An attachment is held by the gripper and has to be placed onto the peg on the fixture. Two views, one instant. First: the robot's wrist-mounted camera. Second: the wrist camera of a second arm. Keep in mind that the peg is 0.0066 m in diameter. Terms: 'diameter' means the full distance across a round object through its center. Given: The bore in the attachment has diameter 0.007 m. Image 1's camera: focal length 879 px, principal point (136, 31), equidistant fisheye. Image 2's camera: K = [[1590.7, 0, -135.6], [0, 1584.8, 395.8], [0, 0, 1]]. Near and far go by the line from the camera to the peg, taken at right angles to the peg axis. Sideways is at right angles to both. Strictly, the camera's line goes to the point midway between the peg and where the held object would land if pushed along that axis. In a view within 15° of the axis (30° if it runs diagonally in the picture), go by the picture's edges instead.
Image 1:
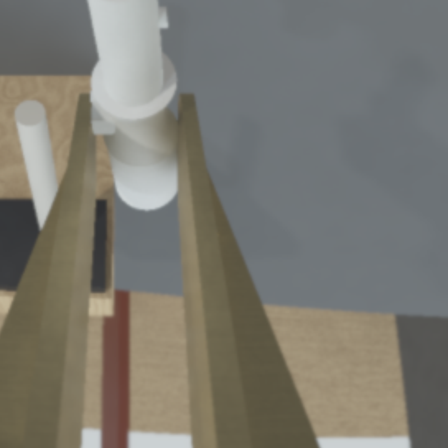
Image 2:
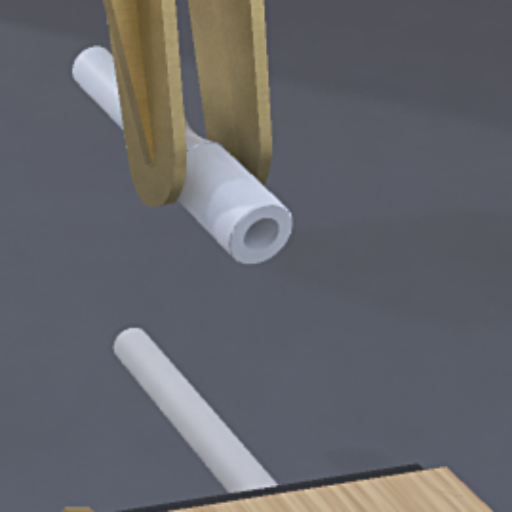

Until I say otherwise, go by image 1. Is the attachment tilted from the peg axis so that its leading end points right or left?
Right
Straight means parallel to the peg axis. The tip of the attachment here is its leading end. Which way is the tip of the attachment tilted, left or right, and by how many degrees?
Right, 4 degrees
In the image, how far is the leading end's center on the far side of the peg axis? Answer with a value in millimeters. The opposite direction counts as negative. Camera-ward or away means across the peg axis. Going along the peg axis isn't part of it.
-20
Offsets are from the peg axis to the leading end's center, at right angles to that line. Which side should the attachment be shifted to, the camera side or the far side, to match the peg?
The far side, 20 mm.
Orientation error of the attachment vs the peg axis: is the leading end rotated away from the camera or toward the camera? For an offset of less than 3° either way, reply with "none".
Away
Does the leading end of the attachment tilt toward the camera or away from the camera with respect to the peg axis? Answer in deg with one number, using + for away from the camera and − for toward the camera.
6
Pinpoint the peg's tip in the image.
(29, 113)
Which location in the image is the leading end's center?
(147, 180)
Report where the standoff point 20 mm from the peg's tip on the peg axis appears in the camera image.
(19, 58)
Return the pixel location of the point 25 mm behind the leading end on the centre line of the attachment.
(140, 127)
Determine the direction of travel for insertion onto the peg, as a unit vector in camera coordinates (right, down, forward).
[0.00, 0.60, 0.80]
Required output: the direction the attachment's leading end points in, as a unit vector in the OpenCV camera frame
[0.06, 0.52, 0.86]
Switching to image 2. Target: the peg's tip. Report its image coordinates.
(130, 343)
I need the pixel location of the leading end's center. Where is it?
(261, 234)
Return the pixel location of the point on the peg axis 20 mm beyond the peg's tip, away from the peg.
(88, 294)
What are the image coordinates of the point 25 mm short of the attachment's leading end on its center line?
(195, 169)
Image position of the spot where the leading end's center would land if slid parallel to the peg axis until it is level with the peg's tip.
(269, 241)
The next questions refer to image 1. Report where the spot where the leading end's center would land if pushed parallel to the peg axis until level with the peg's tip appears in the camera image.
(147, 186)
